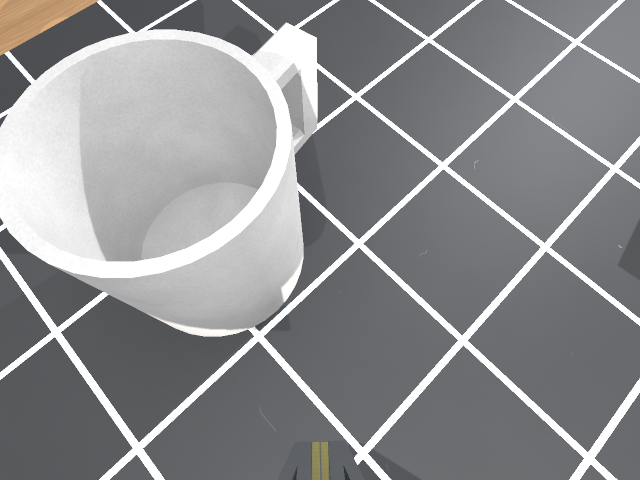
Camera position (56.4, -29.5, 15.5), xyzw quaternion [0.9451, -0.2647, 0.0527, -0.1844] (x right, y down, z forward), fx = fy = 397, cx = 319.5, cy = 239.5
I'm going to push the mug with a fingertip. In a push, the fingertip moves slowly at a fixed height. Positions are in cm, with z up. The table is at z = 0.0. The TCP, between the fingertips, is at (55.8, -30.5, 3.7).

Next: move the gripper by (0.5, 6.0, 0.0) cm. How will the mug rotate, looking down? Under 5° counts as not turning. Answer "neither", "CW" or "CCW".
neither
